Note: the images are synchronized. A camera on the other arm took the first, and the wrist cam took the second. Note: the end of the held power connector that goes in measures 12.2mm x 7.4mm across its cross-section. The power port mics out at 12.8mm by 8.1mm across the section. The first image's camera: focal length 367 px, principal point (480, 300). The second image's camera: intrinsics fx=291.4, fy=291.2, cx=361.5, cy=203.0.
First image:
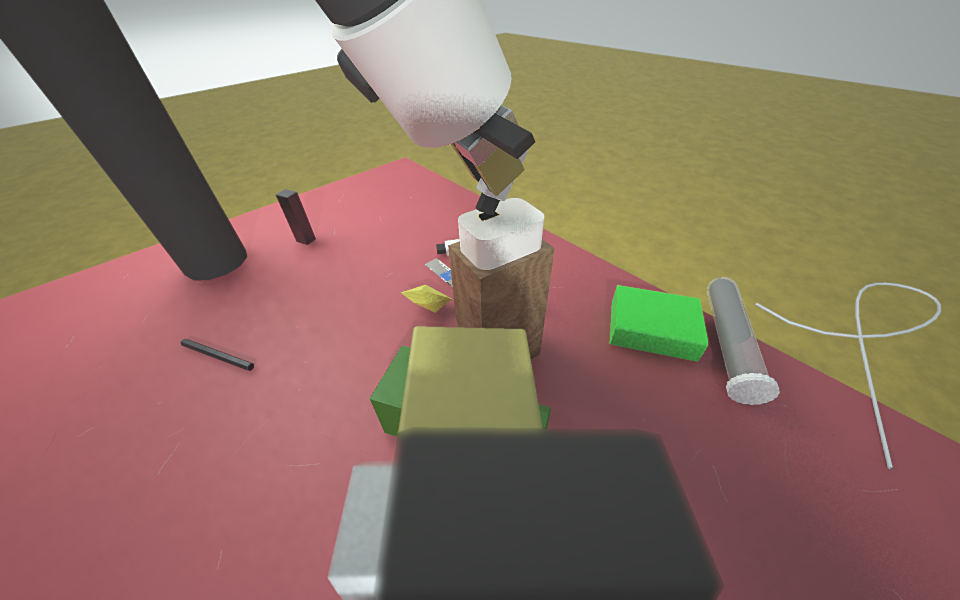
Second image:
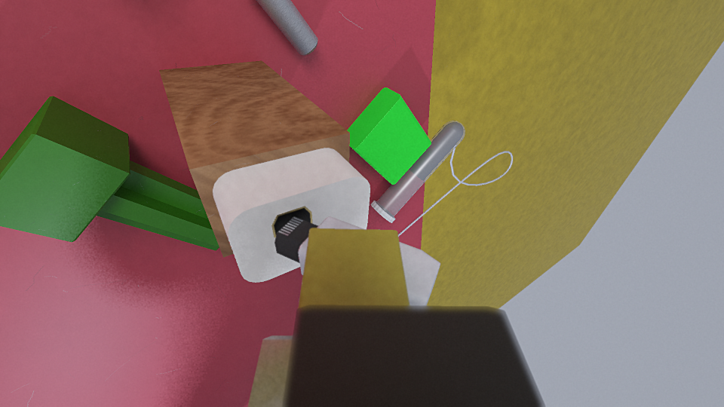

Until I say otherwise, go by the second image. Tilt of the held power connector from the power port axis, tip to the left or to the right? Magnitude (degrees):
31° left
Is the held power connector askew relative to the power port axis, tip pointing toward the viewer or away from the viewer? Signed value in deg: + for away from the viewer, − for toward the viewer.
-8
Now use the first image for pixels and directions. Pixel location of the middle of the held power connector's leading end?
(483, 211)
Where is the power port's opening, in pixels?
(487, 215)
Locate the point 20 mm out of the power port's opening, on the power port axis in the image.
(487, 186)
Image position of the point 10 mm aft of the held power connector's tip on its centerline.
(489, 196)
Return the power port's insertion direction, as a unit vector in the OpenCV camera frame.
[0.03, 0.72, 0.69]
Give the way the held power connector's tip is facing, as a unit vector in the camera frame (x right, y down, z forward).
[-0.41, 0.83, 0.38]
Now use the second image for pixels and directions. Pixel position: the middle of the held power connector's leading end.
(286, 232)
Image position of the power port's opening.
(292, 220)
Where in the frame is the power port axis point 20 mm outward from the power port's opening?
(318, 261)
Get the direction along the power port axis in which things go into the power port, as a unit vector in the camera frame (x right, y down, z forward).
[-0.53, -0.56, 0.64]
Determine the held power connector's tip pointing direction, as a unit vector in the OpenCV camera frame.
[-0.89, -0.30, 0.33]
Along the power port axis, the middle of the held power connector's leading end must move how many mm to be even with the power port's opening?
4.1 mm
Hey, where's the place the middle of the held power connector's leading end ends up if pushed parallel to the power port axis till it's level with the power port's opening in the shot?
(282, 224)
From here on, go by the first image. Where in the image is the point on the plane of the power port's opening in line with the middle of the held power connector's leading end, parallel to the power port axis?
(483, 216)
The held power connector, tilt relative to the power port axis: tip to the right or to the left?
left
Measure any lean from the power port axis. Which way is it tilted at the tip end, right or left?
left
